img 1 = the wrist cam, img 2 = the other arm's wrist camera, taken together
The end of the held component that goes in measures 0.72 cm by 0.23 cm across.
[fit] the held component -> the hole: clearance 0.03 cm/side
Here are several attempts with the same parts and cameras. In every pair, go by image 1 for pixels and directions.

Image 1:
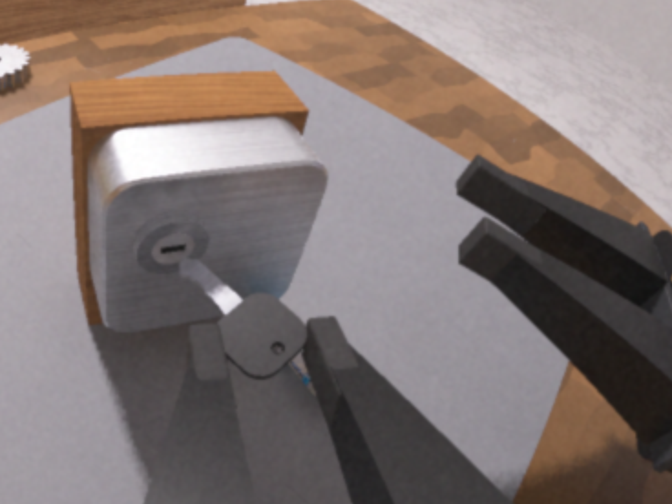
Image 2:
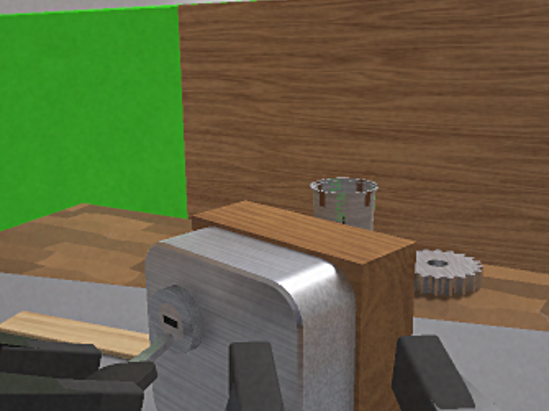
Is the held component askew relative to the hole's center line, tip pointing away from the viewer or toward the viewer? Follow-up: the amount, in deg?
toward, 8°
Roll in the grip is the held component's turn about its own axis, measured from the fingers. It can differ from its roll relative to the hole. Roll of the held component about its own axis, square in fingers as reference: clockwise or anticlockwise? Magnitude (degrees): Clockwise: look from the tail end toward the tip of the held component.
anticlockwise, 9°
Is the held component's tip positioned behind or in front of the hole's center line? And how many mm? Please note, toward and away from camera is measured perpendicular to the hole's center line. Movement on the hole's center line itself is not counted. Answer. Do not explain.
behind, 4 mm
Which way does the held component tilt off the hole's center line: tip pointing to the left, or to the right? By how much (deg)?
left, 23°
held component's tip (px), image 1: (182, 262)
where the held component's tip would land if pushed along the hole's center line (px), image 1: (179, 255)

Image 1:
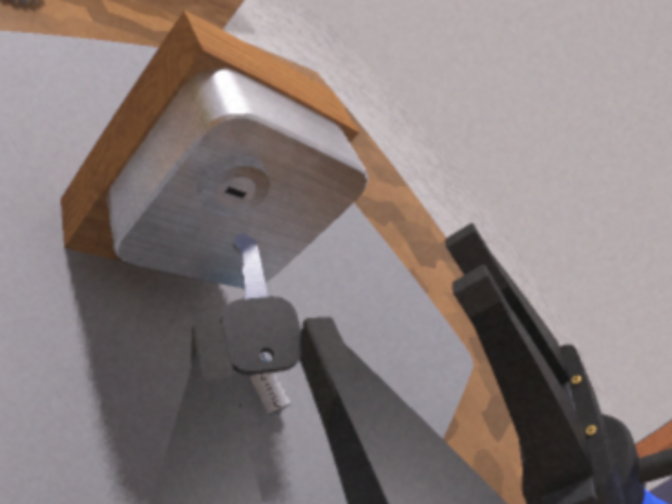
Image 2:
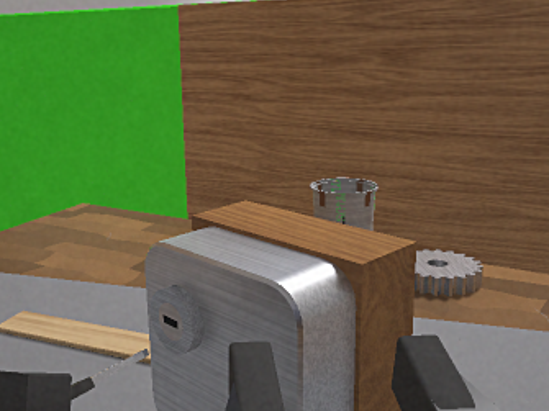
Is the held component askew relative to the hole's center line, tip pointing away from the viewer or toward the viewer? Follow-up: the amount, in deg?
toward, 3°
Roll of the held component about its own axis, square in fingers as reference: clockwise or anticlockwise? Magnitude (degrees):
clockwise, 1°
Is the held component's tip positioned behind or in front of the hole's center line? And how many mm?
behind, 6 mm
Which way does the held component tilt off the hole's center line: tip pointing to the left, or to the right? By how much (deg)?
right, 6°
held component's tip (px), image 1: (242, 235)
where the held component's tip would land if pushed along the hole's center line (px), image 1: (231, 206)

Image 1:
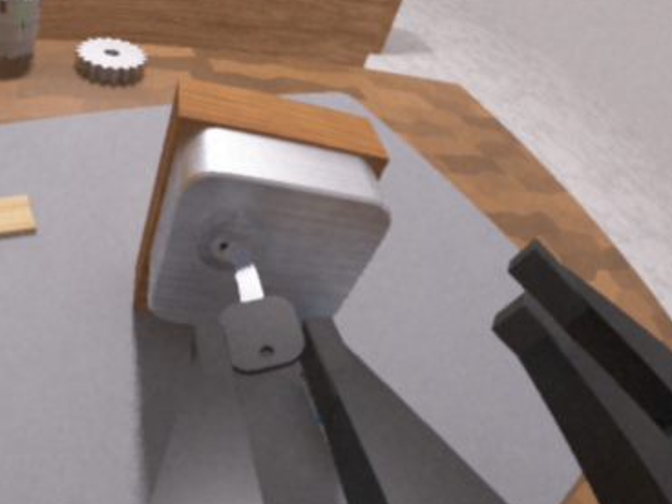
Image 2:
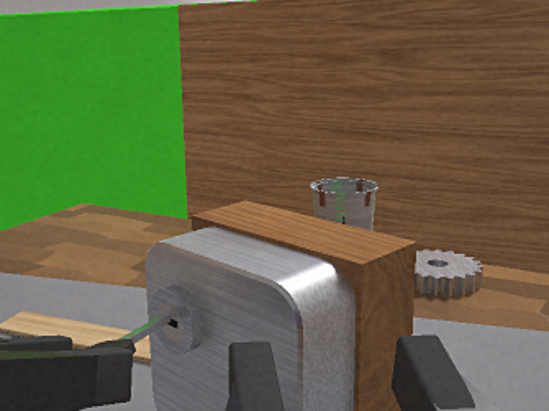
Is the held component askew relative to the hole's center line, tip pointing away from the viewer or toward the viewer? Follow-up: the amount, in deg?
toward, 7°
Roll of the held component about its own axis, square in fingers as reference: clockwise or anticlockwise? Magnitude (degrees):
anticlockwise, 8°
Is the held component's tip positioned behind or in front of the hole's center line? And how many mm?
in front, 2 mm
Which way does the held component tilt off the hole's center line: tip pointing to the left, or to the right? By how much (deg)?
left, 9°
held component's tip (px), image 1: (233, 243)
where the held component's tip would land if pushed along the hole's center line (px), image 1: (233, 241)
